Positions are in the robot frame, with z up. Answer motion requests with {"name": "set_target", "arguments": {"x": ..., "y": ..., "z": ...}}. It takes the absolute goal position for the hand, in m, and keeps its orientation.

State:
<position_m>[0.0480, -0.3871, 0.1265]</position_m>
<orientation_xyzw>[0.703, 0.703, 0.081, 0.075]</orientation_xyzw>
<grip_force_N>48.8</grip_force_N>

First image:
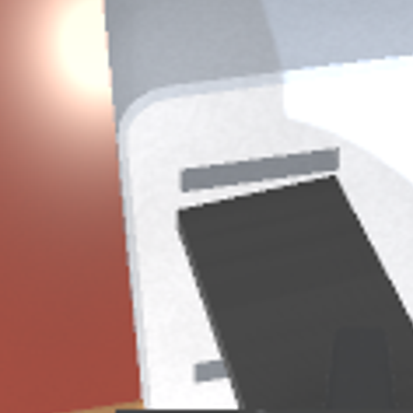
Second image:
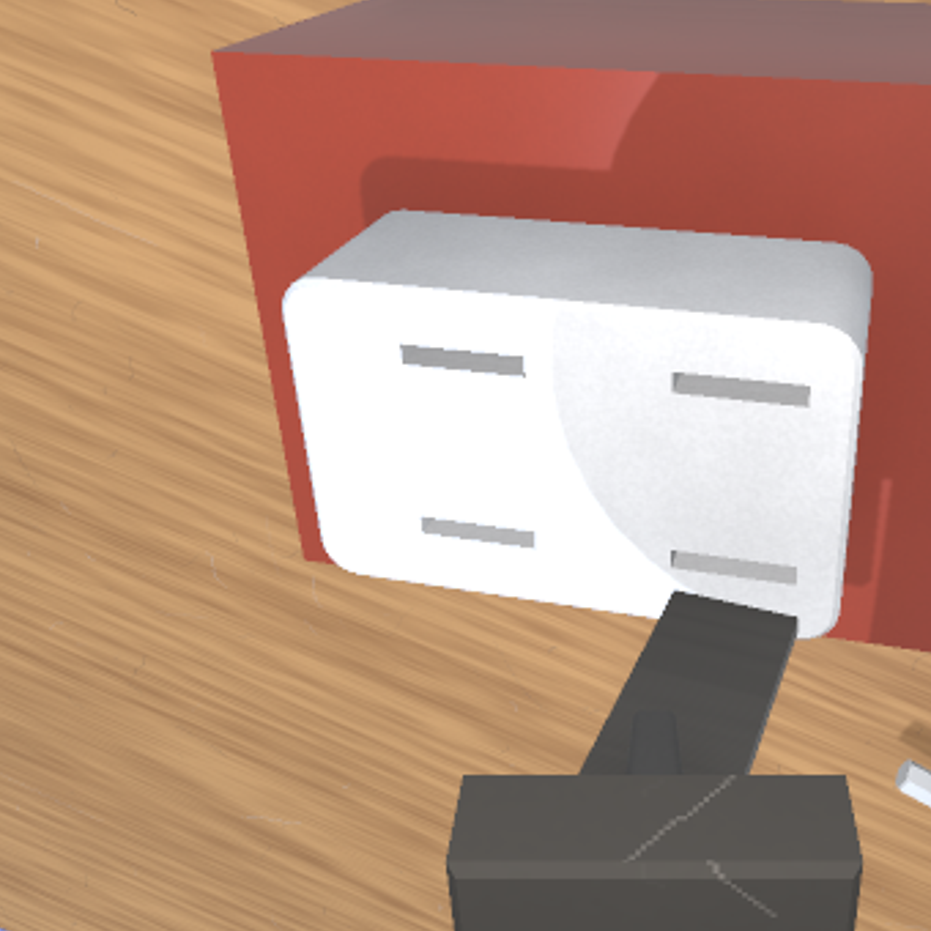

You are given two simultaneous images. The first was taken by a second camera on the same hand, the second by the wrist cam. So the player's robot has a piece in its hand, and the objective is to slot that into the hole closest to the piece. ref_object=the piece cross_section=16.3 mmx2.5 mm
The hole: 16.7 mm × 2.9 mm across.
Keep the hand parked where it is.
{"name": "set_target", "arguments": {"x": 0.0480, "y": -0.3871, "z": 0.1265}}
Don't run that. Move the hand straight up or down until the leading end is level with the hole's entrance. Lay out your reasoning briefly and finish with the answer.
Now at [0.0480, -0.3871, 0.1265]
Move by [0.0000, 0.0000, -0.0066]
x: 0.0480 + 0.0000 = 0.0480
y: -0.3871 + 0.0000 = -0.3871
z: 0.1265 - 0.0066 = 0.1199
Answer: {"name": "set_target", "arguments": {"x": 0.0480, "y": -0.3871, "z": 0.1199}}
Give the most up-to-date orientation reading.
[0.703, 0.703, 0.081, 0.075]
